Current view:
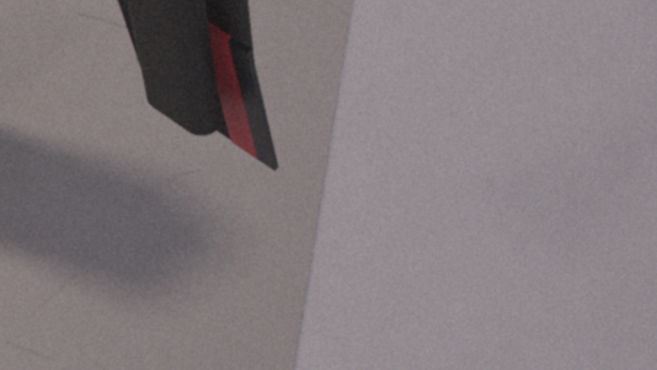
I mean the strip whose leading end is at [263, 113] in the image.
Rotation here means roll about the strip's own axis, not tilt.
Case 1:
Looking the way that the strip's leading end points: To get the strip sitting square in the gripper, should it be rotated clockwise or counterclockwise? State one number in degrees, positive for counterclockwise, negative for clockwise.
+6
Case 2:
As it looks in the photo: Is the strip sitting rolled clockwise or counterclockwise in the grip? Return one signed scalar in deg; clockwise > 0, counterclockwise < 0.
-6
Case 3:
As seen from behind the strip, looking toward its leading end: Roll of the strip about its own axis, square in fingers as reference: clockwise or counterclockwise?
clockwise
